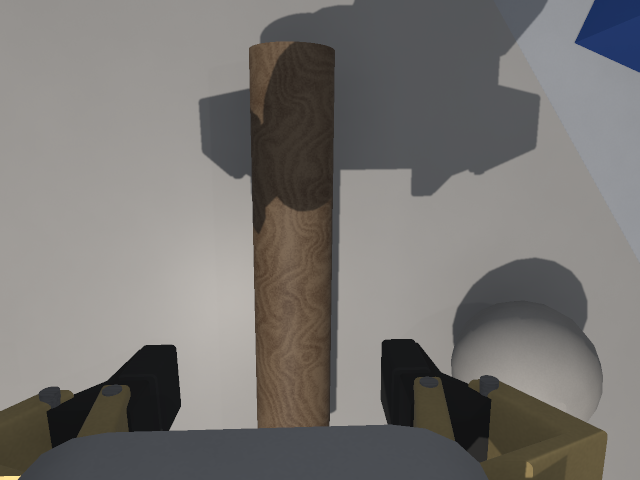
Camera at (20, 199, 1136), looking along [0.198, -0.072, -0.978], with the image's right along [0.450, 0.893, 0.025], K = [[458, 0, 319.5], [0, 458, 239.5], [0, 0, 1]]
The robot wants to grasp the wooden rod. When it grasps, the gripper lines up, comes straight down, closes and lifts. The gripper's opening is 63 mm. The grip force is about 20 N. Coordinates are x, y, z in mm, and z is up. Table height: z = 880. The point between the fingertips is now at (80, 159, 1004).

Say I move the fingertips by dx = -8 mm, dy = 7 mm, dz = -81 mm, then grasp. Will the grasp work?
No.

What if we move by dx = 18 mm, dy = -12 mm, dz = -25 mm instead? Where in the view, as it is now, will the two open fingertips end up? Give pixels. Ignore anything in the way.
(194, 395) and (362, 390)

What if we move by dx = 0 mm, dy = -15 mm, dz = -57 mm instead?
(184, 326) and (329, 322)

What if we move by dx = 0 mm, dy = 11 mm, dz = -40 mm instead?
(232, 313) and (391, 309)
